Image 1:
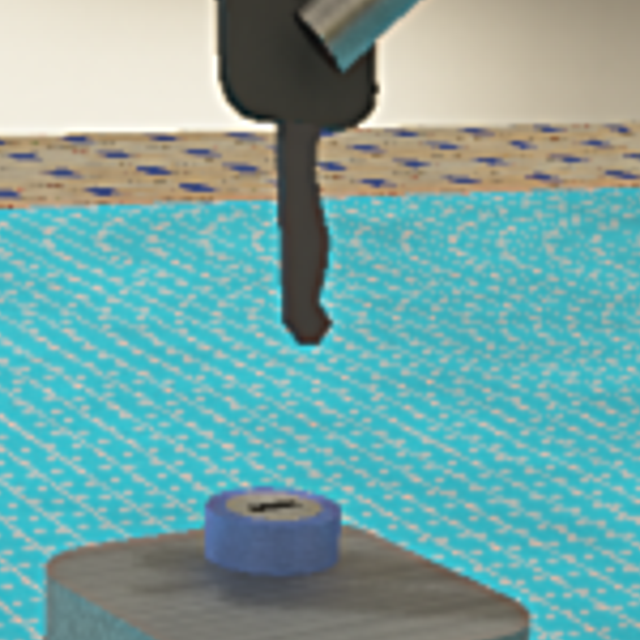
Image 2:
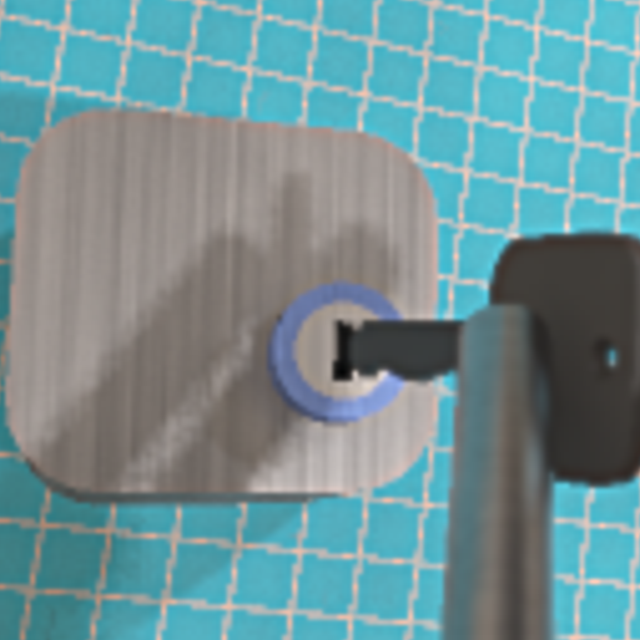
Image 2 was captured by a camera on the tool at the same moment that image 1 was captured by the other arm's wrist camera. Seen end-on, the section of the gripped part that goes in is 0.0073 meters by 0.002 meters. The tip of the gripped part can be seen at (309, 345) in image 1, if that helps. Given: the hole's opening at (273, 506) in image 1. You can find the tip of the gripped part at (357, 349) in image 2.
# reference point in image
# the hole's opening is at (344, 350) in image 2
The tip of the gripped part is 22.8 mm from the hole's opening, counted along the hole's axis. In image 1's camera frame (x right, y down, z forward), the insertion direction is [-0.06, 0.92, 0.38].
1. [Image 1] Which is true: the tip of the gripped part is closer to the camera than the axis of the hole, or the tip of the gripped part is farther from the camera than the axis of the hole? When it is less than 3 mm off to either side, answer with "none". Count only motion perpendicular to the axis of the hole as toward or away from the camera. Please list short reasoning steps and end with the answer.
Image 1: leading end at (309, 345), hole at (273, 506)
Image 2: leading end at (357, 349), hole at (344, 350)
Let g be the gap along the axis, d the offset away from image 1's camera, and s the offset to the right in image 1
s ≈ 3.7 mm
In image 1 it looks 21.8 mm out along the axis: 0.96 g + 0.28 d = 21.8
In image 2 it looks 0.8 mm across the axis (down is positive): 0.95 d + 0.3 s = 0.8
Solving: g = 22.8 mm, d = -0.3 mm
Answer: none
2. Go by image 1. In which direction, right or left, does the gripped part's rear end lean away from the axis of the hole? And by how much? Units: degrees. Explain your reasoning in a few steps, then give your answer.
Leading end at (309, 345)
30 mm back along its center line: (300, 120)
If it were straight, that would be at (320, 117)
The difference has a component of 19.7 px left
At about 7.57 px/mm, that's 19.7 / 7.57 = 2.6 mm
Its rear end leans asin(2.6 / 30) = 5° that way, so its leading end points right
Answer: 5° left
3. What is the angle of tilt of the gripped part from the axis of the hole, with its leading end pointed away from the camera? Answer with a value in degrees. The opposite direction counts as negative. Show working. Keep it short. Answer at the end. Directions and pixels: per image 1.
If it were straight, the gripped part would be seen about 77° from end-on
It's seen about 97° from end-on
Its rear end leans 97 - 77 = 20° farther from the camera, so its leading end points closer to the camera
Answer: -20
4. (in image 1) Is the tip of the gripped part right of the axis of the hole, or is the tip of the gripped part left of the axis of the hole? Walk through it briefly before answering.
Leading end at (309, 345), hole at (273, 506)
Gap along the axis ≈ 22.8 mm
Pushed straight in, it lands at (300, 508)
Its miss has a component of 26.8 px right
Scale that way ≈ 7.24 px/mm
Offset = 26.8 / 7.24 = 3.7 mm
Answer: right
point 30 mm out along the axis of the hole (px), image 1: (284, 290)
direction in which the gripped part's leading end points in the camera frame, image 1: [0.04, 1.00, 0.04]
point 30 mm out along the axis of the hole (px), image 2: (389, 318)
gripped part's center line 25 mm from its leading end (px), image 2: (473, 353)
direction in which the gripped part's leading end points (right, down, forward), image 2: [-0.66, 0.00, 0.75]
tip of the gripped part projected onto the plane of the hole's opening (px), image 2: (326, 371)
